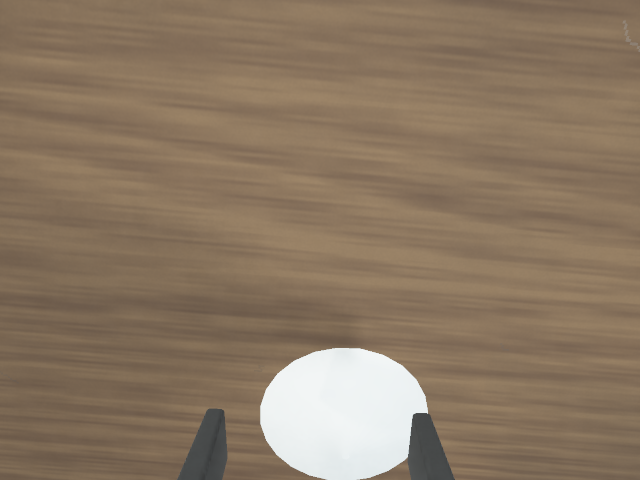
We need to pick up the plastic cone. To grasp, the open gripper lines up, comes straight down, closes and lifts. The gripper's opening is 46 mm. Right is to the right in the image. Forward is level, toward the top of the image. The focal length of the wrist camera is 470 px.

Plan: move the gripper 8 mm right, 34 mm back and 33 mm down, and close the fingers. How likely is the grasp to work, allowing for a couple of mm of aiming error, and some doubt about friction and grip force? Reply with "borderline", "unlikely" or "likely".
unlikely

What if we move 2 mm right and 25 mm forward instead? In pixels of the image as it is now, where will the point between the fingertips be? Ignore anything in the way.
(325, 352)
